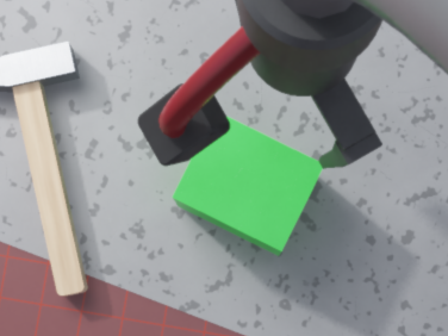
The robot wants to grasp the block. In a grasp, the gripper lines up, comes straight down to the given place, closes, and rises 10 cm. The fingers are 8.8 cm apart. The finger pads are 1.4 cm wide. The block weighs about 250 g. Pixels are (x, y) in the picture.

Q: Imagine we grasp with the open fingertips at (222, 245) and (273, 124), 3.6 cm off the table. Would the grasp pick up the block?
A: Yes.
